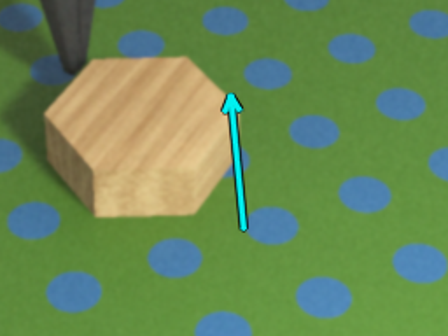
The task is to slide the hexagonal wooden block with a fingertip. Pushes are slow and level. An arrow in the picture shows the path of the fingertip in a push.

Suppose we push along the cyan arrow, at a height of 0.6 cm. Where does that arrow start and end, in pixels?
From [243, 228] to [230, 96]

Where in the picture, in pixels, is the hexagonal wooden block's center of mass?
[142, 134]

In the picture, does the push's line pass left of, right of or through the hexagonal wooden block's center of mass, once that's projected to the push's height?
Right of it

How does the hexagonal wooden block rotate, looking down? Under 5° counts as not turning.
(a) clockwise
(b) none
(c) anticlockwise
c
